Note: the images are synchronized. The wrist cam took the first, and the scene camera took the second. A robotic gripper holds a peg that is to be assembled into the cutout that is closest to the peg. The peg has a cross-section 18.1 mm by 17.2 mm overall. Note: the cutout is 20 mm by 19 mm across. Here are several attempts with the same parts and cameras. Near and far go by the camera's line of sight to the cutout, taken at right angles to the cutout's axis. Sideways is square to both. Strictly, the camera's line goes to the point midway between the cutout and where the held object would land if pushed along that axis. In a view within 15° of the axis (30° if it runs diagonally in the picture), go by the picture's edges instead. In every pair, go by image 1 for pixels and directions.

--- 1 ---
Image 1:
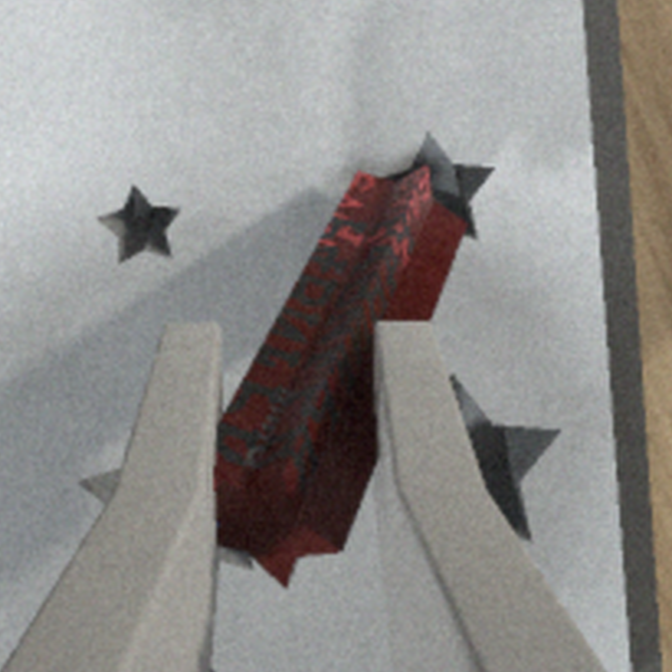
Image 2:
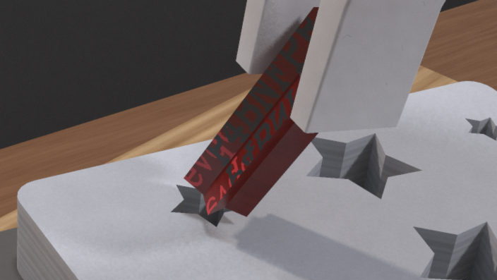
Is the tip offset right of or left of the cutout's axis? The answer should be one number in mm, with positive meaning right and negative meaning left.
-5.0

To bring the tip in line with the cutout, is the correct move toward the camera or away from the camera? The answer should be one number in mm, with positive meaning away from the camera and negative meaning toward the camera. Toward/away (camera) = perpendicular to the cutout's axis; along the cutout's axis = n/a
+1.6

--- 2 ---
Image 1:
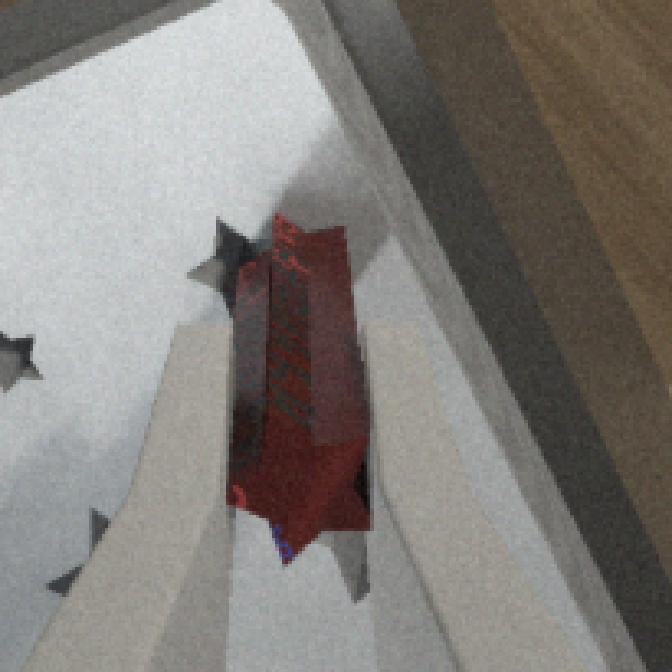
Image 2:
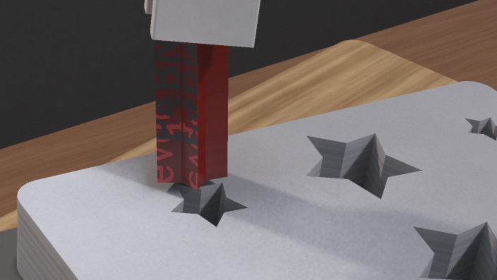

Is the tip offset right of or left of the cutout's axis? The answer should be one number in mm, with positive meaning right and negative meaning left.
+7.3

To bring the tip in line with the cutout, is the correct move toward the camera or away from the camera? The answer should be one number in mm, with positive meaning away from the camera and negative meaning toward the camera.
+6.6
